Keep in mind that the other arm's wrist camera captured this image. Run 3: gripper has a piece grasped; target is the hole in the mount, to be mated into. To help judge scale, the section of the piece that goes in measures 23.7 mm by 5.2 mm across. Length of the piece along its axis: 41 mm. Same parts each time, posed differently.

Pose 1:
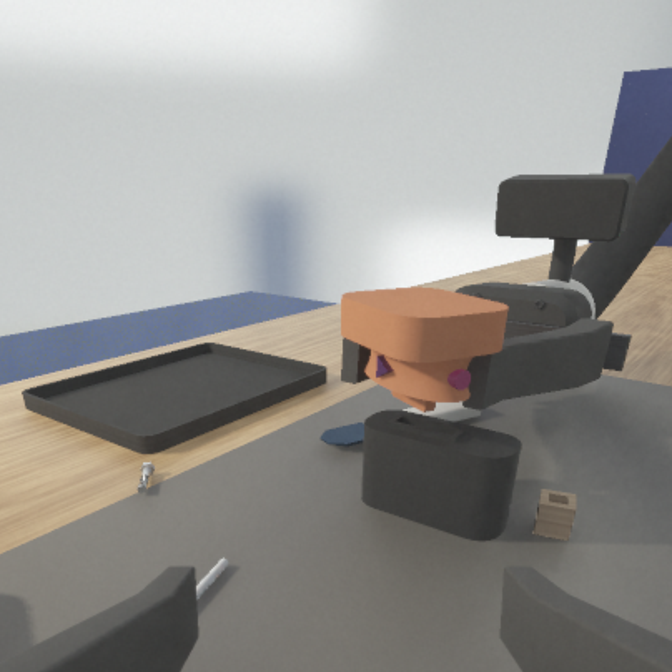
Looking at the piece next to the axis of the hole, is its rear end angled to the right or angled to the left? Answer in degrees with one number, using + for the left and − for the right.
0
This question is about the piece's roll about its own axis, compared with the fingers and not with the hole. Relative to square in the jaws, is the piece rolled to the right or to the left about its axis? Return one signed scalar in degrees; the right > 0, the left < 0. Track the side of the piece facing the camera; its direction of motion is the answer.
-28
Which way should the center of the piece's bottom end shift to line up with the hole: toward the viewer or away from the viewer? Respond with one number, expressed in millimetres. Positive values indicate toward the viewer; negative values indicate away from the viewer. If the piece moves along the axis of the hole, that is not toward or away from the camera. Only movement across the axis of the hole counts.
-1.7
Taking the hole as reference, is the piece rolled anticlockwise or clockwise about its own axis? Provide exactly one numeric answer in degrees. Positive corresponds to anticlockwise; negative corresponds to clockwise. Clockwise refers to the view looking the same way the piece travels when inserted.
-28
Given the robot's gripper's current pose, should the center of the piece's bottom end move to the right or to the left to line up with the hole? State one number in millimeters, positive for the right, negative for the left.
6.7
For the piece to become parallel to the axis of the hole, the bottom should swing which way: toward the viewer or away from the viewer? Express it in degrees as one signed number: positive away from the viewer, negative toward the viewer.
0
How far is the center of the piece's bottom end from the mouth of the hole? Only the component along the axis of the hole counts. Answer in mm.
10.0 mm

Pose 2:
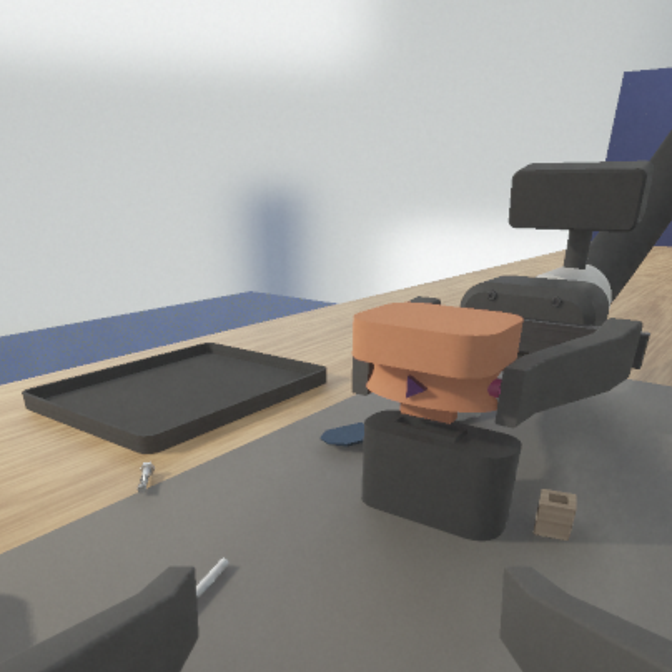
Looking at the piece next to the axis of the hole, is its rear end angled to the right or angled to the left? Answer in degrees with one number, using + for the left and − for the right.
0
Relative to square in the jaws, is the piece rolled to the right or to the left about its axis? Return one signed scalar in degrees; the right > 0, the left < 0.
0
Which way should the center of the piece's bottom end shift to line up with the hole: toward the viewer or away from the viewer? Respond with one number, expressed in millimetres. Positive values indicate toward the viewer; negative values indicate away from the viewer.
0.0
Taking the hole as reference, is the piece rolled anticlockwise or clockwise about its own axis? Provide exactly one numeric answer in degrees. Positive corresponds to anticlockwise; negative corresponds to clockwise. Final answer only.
0
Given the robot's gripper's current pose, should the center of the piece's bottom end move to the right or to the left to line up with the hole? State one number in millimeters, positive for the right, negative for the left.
0.0
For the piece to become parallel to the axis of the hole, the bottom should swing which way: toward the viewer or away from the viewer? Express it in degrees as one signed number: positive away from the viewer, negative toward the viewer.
0
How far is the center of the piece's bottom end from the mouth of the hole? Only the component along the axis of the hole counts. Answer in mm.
3.8 mm

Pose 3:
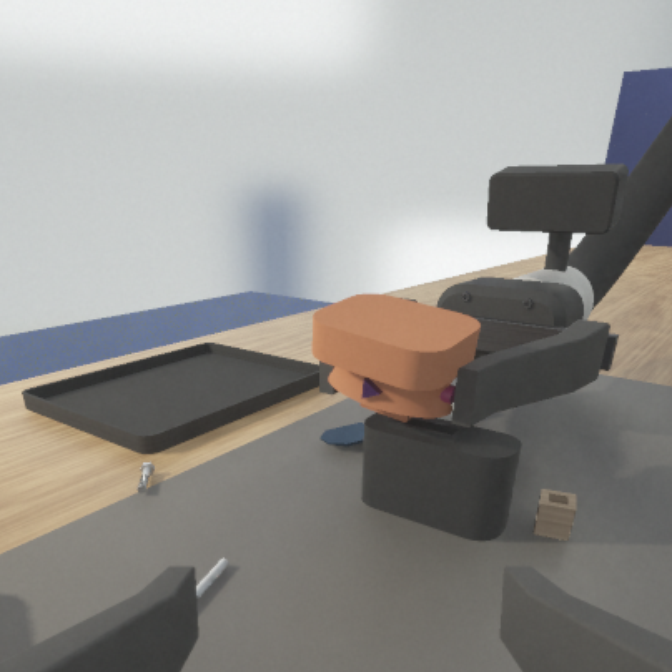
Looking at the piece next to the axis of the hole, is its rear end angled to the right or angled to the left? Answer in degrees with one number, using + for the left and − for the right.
-3
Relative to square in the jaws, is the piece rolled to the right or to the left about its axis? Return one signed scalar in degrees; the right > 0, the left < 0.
0
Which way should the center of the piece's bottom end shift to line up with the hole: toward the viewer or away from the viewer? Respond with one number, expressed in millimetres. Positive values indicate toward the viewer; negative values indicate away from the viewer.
4.5
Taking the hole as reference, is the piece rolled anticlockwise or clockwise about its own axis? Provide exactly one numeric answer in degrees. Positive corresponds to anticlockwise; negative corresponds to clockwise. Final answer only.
-1
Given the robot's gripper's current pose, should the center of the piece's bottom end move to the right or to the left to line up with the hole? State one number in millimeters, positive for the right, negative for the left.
17.8
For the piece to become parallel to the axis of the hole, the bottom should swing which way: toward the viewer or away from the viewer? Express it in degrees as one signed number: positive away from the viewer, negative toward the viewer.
-8
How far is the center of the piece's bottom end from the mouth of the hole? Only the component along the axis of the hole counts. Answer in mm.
3.0 mm

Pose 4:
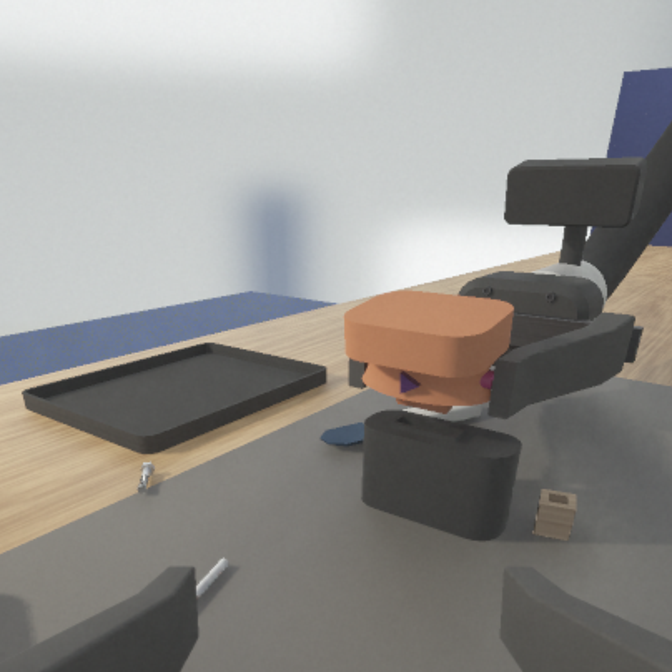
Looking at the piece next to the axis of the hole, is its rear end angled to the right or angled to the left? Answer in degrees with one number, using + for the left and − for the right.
3
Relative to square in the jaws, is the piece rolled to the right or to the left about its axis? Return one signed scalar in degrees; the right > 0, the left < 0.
0
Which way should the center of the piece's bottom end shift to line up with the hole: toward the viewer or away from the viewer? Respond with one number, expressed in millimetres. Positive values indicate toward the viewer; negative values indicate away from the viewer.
5.7
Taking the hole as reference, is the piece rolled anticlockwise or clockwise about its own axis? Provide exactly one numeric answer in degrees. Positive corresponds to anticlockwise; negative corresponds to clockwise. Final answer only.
0
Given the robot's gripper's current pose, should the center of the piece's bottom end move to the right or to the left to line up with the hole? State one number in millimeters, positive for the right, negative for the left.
2.1
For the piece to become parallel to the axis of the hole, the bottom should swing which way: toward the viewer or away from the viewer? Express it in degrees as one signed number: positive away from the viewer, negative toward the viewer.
-6
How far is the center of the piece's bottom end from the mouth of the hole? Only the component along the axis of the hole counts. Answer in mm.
6.0 mm

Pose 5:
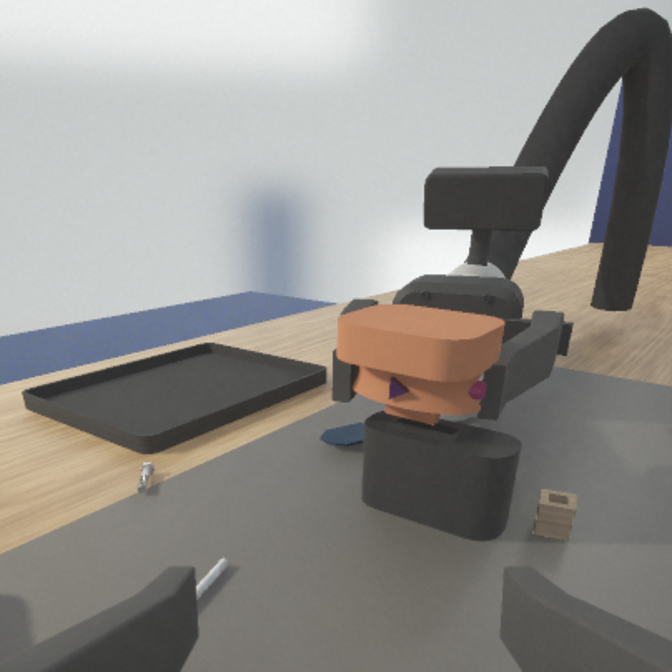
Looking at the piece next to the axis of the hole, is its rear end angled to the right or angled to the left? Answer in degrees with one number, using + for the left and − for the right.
0
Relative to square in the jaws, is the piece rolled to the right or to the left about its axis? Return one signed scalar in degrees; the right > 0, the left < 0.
-16
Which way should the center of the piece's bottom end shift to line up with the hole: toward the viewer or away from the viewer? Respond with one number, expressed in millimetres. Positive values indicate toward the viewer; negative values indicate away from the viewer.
2.5
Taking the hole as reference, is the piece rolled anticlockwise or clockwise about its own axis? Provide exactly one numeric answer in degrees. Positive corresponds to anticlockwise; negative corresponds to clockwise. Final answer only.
-1
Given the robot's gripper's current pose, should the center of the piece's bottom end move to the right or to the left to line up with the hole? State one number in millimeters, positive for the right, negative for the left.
6.7
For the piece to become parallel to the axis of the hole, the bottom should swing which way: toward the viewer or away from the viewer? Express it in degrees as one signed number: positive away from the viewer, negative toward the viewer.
-1
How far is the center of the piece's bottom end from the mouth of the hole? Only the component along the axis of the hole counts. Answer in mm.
2.1 mm

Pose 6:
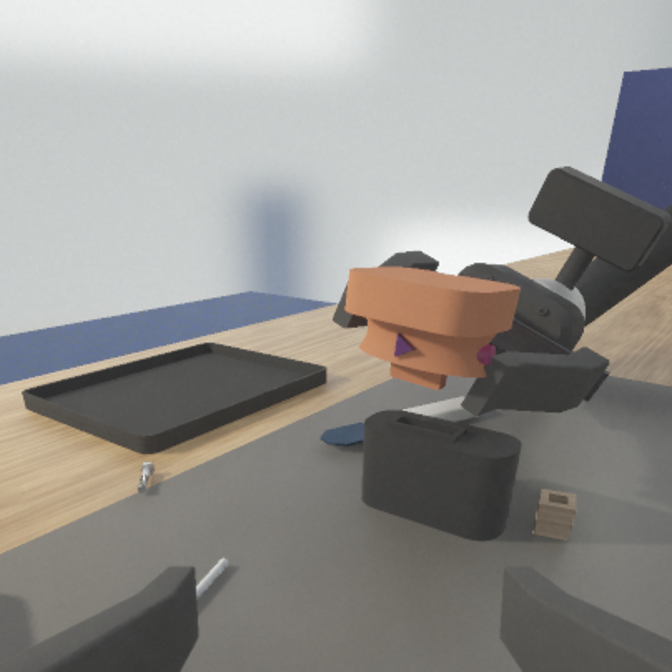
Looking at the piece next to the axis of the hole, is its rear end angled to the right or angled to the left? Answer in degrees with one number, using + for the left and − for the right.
-5
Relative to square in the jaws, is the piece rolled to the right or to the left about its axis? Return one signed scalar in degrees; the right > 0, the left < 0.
-4
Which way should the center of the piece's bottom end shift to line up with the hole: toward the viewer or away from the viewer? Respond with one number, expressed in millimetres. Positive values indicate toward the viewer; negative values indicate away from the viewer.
2.7
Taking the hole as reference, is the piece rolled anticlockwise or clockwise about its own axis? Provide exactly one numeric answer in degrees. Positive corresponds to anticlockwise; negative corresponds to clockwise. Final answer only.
-4
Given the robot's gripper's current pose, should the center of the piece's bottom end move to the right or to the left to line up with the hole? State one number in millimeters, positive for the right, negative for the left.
5.9
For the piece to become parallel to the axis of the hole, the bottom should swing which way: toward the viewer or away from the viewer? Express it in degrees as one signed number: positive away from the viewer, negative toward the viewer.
2
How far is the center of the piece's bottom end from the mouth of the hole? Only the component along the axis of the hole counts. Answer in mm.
17.4 mm

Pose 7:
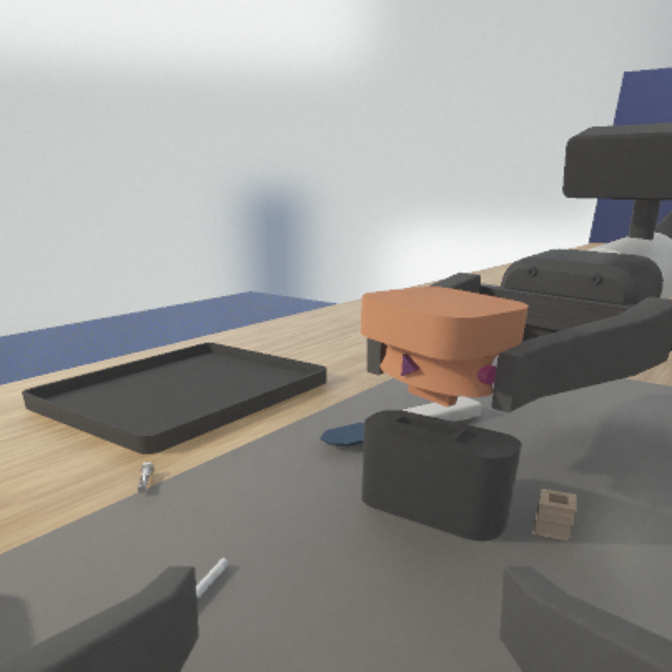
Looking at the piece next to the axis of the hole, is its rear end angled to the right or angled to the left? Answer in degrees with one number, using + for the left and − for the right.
-1
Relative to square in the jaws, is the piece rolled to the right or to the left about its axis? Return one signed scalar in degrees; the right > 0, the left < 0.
-8
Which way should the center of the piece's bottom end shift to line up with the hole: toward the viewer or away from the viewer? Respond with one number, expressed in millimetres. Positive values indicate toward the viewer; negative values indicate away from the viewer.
9.7
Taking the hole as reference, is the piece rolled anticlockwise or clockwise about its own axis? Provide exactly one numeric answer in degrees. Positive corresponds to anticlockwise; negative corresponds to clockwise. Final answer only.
-19
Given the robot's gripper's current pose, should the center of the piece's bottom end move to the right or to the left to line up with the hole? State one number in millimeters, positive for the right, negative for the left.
-0.8
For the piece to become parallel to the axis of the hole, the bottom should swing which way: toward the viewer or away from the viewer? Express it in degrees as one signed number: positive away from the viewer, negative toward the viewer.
0
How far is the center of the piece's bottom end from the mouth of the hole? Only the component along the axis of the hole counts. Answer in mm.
8.5 mm

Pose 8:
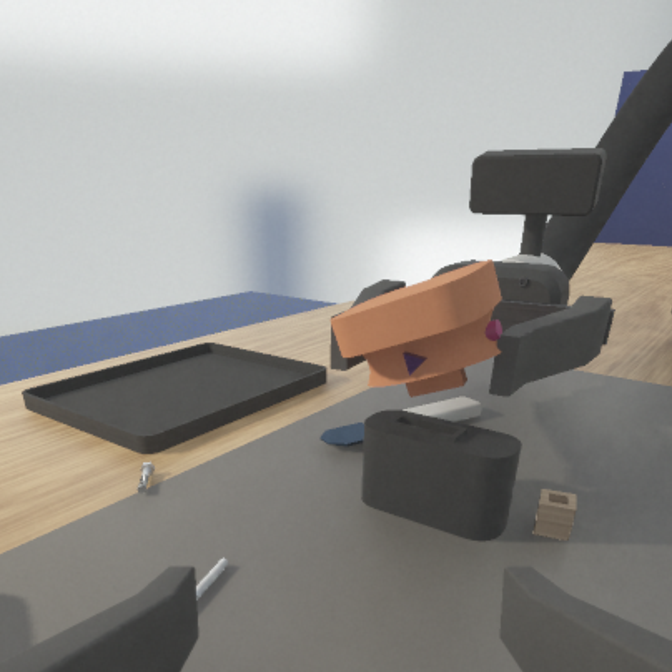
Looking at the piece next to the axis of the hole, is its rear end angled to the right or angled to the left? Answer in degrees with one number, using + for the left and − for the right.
21
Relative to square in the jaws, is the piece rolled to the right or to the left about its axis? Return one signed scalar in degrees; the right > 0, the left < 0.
1
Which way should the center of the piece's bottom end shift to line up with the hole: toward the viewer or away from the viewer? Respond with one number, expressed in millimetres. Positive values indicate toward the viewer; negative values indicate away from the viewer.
-0.9
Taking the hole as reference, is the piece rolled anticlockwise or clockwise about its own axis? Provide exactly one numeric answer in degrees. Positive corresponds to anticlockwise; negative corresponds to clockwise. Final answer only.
6
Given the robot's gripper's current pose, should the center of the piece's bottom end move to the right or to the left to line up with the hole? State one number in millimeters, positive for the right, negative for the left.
-3.2
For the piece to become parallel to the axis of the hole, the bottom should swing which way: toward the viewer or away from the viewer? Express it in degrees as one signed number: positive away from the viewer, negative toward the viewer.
3
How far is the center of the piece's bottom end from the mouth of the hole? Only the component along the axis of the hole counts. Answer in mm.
15.9 mm
